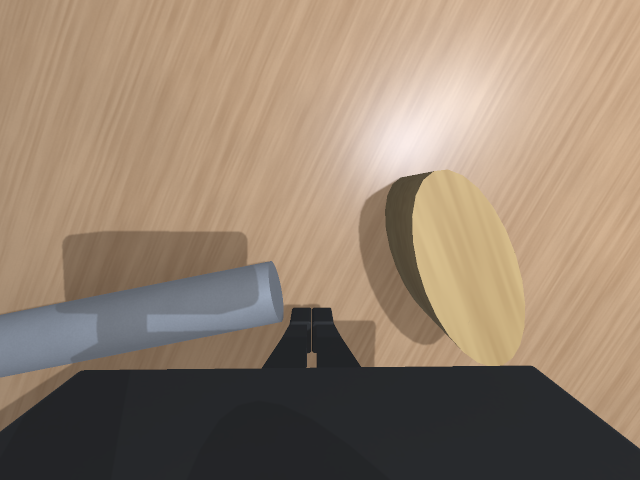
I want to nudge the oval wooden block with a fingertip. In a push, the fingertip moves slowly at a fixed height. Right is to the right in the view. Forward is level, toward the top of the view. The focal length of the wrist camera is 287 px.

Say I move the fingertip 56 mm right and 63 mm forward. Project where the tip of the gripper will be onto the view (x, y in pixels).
(439, 184)

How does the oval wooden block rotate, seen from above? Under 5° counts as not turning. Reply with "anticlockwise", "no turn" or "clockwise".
clockwise
